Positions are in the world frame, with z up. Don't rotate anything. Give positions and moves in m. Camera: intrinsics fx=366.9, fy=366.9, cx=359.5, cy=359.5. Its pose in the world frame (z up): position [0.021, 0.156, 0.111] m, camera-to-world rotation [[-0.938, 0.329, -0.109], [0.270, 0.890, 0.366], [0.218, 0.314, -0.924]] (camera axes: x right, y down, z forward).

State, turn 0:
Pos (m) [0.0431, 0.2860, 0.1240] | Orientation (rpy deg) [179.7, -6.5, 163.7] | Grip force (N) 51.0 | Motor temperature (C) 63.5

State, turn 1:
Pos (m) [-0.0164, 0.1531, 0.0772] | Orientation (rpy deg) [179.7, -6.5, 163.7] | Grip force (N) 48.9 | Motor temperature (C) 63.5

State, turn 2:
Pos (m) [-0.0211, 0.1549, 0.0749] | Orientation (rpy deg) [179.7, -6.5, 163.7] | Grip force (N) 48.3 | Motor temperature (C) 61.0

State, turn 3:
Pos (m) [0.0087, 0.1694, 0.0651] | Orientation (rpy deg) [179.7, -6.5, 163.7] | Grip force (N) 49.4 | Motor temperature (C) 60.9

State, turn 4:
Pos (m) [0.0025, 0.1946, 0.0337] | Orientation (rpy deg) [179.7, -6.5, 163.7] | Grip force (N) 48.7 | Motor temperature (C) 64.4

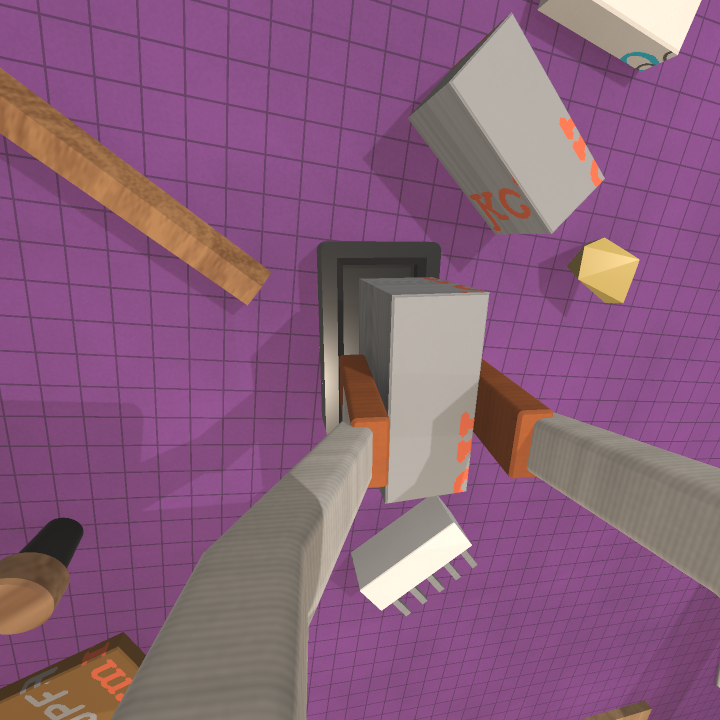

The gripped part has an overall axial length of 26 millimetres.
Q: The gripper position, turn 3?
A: [0.0087, 0.1694, 0.0651]
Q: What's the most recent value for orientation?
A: [179.7, -6.5, 163.7]
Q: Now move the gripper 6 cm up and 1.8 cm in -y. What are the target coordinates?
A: [0.0025, 0.1766, 0.0937]
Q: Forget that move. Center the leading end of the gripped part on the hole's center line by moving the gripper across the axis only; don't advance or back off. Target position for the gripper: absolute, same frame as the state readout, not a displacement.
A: [0.0016, 0.1948, 0.0337]
